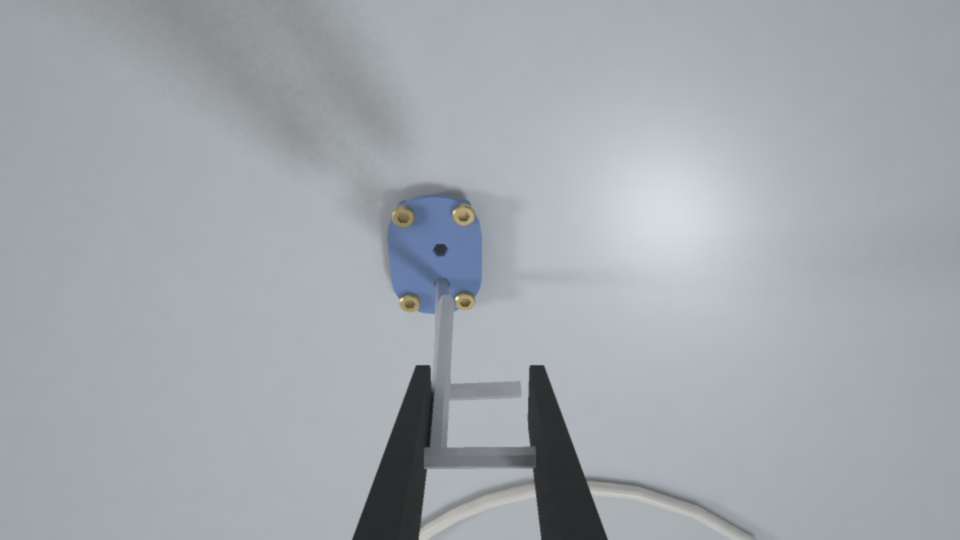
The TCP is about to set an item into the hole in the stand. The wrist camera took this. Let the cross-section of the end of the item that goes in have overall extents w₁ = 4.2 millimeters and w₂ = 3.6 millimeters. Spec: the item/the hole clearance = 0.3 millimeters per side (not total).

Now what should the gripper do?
Tilt the item's rear end 3° to the right, pivoting on its leading end. Move the item 1.6 mm to the left and 1.5 mm toward the viewer. Then slide it straight in.
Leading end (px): [446, 299]
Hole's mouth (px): [440, 250]
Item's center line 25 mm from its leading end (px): [442, 358]
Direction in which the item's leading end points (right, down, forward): [-0.01, -0.51, 0.86]
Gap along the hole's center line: 25.2 mm
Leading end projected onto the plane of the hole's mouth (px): [445, 254]
